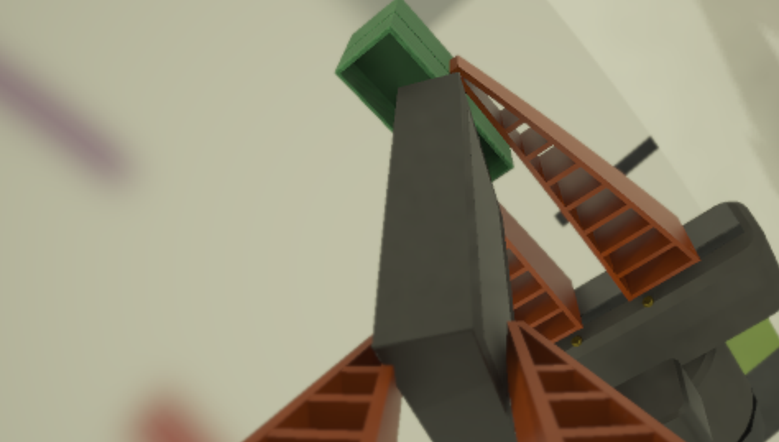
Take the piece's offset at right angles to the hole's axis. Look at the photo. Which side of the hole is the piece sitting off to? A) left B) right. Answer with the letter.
B
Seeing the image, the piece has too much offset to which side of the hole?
The right
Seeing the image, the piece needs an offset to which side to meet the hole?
The left
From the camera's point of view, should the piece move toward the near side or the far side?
Toward the near side.
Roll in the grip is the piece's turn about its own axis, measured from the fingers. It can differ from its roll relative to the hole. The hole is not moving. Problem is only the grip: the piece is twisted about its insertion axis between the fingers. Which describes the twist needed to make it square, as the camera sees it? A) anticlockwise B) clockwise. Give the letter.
B
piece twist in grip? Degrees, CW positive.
-15.9°
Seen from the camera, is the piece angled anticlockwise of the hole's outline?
No
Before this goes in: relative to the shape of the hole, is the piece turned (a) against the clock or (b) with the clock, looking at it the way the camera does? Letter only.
b
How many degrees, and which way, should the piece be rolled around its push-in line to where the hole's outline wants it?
22.9° counterclockwise.
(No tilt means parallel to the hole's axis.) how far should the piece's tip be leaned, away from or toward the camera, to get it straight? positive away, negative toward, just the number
+6.6°
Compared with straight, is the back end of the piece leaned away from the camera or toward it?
Away from the camera
